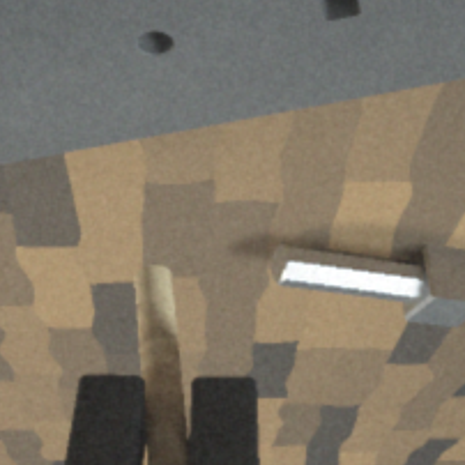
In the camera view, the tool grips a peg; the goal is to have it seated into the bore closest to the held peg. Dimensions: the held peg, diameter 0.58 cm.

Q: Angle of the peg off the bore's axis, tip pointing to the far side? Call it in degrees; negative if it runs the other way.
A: 10.2

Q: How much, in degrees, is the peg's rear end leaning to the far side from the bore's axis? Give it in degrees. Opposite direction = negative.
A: -10.2

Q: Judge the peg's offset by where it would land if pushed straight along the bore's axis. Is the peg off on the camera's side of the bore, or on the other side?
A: the other side

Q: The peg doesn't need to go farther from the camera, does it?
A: No, it doesn't.

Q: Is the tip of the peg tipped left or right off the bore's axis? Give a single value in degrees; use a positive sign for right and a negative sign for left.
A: -4.9

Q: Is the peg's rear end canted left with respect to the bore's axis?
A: No
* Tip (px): (152, 271)
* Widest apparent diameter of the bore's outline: 35 px
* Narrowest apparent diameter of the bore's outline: 23 px
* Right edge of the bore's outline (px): (172, 44)
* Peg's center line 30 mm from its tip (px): (168, 450)
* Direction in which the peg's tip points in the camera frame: [-0.14, -0.70, 0.70]
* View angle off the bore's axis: 49.7°

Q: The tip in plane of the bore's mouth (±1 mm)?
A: No
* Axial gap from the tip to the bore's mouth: 37.8 mm
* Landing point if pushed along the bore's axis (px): (156, 83)
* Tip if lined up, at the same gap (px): (151, 238)
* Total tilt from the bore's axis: 11.3°
